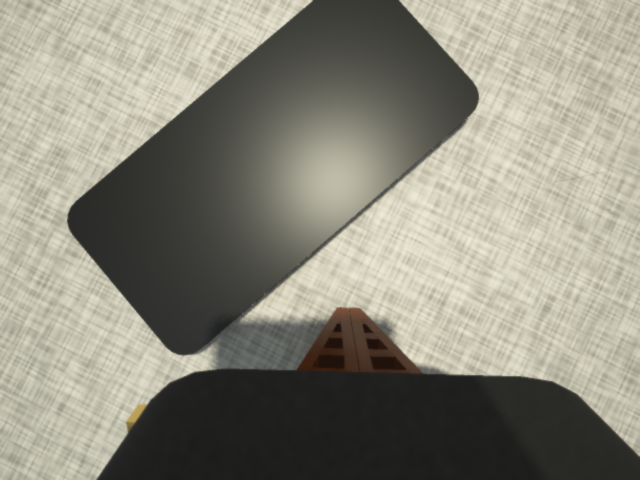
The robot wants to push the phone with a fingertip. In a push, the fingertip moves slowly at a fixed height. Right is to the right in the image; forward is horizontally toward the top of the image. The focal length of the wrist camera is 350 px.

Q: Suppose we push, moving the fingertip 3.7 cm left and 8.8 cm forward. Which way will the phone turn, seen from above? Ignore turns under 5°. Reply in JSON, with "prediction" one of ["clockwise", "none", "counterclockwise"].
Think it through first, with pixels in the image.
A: The push goes from (347, 323) to (251, 96).
In the image, it goes mostly up.
The center of mass is at (275, 161).
The push's line passes through the center of mass.
Pushing up, through the center of mass, slides it with almost no turn.
Answer: {"prediction": "none"}

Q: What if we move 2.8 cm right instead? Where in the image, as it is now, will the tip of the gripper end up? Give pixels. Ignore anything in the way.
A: (421, 323)

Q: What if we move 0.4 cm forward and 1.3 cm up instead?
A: (350, 318)
